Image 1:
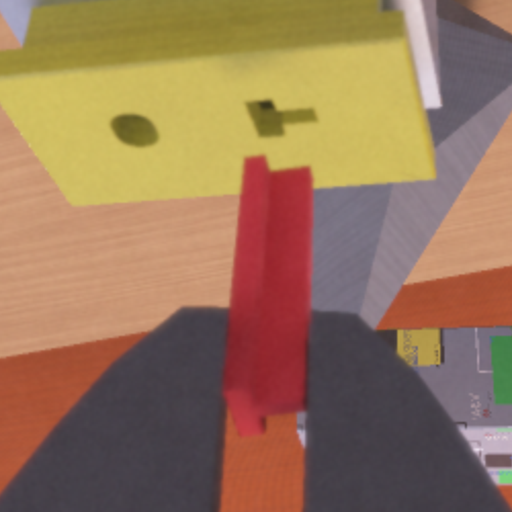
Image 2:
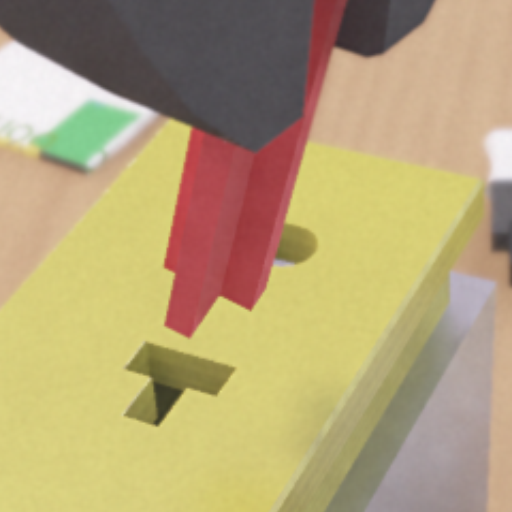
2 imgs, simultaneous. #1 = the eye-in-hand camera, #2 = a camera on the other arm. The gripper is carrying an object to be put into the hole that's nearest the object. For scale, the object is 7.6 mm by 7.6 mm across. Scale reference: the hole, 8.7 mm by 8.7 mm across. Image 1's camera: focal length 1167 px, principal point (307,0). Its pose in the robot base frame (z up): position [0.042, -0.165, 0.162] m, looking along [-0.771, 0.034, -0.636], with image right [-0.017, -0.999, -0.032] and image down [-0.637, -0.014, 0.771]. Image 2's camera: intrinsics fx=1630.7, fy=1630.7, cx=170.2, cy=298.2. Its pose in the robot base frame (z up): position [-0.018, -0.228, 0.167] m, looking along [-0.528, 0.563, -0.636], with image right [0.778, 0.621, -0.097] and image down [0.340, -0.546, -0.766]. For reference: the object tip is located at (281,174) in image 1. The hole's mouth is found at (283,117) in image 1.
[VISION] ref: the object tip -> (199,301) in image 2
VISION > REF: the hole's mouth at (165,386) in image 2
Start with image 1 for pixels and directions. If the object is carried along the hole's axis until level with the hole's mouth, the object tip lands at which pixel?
(285,95)
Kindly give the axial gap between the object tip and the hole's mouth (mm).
12 mm
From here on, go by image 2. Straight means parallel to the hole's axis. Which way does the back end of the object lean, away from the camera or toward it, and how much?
Toward the camera, 13 degrees.
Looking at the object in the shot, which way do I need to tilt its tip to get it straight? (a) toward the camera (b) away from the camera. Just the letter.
a
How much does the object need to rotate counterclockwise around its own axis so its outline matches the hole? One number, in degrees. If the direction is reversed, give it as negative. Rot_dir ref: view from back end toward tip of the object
-1
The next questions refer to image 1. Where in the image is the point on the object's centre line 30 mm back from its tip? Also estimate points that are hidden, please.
(270,374)
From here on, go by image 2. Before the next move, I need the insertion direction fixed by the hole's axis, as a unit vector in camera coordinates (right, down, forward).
[0.10, 0.77, 0.64]
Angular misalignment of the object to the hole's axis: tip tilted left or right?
left
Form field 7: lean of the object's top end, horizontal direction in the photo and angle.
Right, 12°
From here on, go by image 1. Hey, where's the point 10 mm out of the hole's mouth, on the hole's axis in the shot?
(280,184)
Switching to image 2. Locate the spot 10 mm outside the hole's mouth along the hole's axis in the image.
(153,292)
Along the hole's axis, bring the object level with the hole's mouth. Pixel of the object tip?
(211,412)
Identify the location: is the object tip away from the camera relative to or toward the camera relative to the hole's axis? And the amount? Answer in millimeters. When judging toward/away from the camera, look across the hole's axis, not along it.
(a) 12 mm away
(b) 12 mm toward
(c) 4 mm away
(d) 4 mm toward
d
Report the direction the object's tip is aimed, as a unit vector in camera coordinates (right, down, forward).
[-0.13, 0.62, 0.77]
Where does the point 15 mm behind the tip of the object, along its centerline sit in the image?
(230,166)
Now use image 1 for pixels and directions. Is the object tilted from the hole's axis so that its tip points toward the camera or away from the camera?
away
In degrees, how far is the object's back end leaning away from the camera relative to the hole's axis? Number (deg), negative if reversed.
-17
